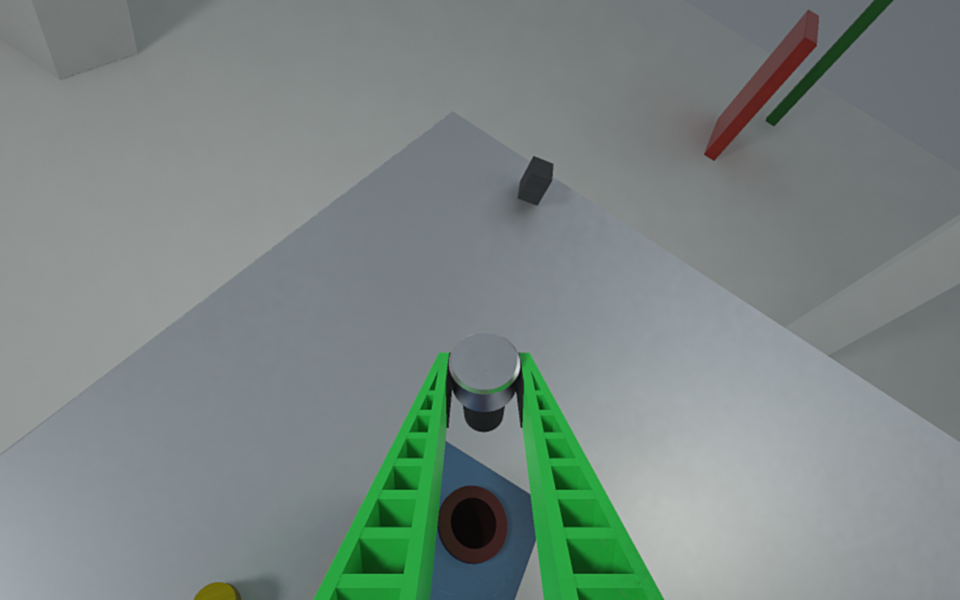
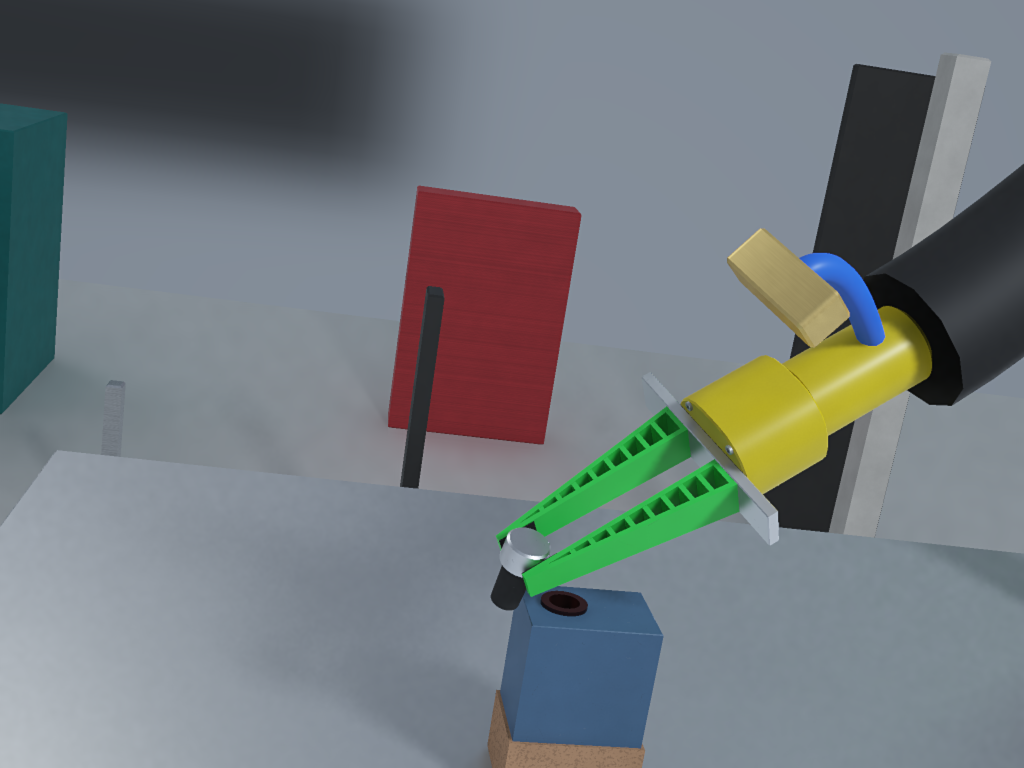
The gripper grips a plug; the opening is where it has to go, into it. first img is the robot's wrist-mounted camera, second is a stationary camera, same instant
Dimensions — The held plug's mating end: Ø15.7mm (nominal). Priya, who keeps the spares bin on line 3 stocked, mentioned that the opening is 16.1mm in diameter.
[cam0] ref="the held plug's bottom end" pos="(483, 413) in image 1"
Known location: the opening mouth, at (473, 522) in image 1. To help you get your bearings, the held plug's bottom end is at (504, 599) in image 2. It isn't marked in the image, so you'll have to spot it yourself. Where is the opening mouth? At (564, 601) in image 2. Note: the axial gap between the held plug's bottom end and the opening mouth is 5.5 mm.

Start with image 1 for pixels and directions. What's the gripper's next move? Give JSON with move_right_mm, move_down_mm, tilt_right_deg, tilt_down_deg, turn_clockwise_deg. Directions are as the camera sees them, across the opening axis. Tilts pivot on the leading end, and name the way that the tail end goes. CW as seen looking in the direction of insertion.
{"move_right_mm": -1.8, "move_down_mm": 36.6, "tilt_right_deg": 19, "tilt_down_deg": 1, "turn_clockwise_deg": 0}
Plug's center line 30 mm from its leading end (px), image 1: (484, 374)
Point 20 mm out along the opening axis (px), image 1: (494, 508)
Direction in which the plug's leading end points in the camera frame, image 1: [0.00, 0.60, 0.80]
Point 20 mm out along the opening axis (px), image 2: (570, 565)
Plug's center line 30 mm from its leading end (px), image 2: (523, 555)
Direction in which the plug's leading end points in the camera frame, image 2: [-0.31, 0.80, 0.52]
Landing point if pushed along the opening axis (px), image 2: (503, 609)
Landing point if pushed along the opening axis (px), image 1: (478, 418)
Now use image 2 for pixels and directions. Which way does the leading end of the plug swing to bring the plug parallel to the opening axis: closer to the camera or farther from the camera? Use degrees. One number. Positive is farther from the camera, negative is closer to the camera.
-16
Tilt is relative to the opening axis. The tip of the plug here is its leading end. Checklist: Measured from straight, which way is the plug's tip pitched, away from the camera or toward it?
The tip is pitched 16° away from the camera.
